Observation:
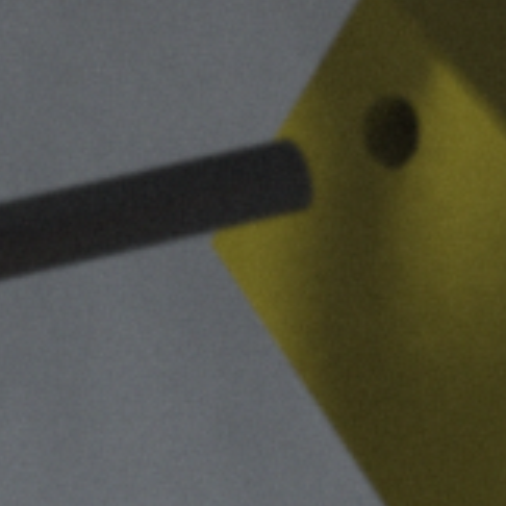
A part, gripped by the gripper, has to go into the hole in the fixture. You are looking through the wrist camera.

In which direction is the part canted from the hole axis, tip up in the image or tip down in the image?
Up

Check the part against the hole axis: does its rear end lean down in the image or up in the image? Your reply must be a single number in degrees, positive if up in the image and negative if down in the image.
-10.4

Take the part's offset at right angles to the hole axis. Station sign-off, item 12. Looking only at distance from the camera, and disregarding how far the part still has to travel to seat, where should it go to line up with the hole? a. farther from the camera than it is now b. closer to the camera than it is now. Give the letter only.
a

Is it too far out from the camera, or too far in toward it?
Too far in toward the camera, 2 mm.

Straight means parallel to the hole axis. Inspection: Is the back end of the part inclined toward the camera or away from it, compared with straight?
The back end is inclined 16.6° away from the camera.

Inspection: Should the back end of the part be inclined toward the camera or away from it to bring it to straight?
The back end should be inclined 16.6° toward the camera.
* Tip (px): (294, 174)
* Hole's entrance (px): (389, 130)
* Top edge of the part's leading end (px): (285, 137)
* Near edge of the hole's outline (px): (417, 129)
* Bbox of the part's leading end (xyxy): [276, 138, 313, 211]
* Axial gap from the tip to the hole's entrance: 1.3 cm
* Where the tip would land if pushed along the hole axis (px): (410, 170)
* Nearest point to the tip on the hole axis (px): (274, 133)
